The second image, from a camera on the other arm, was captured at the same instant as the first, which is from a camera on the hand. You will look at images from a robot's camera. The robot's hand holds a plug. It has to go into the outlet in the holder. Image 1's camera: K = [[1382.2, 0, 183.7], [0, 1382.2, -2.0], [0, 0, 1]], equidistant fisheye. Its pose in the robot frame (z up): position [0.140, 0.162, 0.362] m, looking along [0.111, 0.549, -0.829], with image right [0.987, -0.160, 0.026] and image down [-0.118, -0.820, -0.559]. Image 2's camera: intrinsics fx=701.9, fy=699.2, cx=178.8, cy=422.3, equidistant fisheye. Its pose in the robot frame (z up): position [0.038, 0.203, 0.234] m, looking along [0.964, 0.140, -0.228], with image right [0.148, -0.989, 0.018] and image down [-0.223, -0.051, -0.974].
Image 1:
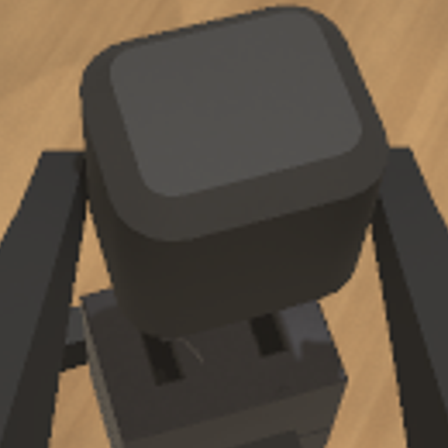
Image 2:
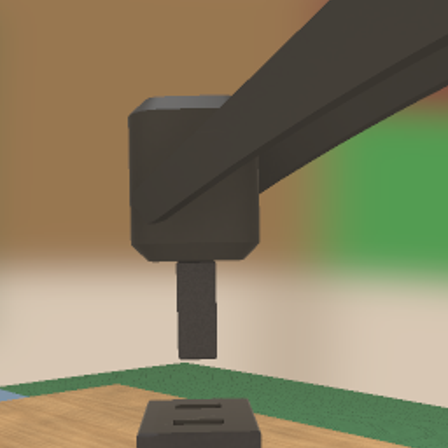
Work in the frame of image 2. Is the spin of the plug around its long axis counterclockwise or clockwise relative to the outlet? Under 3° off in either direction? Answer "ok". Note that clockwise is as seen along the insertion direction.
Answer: ok
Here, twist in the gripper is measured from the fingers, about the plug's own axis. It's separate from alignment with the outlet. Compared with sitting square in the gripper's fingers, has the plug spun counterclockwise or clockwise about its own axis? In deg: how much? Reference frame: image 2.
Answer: counterclockwise, 17.1°
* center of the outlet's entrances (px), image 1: (212,337)
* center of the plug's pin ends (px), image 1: (215,302)
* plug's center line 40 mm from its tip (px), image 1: (233,114)
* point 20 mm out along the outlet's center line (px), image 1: (218,264)
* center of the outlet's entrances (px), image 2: (198,413)
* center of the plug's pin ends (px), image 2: (197,354)
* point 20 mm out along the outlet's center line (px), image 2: (195,298)
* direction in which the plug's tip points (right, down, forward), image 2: [0.02, 0.97, 0.22]
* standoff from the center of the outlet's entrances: 10.5 mm
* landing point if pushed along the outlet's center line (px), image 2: (199,413)
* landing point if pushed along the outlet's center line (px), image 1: (212,338)
